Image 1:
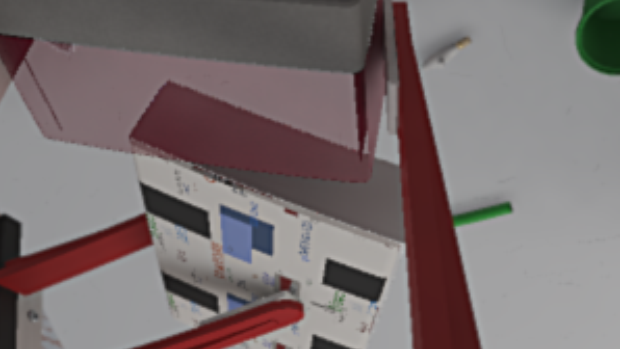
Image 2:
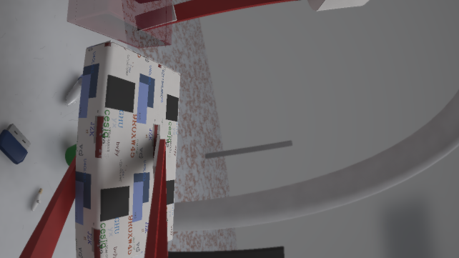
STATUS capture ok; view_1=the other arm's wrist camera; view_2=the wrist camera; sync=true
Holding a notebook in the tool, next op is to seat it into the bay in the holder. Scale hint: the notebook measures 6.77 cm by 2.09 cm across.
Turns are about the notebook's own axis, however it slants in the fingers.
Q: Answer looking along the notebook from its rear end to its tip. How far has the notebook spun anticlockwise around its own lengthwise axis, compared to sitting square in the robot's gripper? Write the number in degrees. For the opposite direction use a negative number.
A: 31
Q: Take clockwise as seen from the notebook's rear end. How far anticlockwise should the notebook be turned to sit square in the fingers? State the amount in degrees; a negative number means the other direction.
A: -31
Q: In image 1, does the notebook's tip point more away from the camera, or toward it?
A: Toward
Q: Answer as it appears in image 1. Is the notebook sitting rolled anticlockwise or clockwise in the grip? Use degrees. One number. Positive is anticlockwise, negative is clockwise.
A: -31
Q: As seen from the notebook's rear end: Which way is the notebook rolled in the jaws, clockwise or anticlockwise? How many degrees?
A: Anticlockwise, 31°
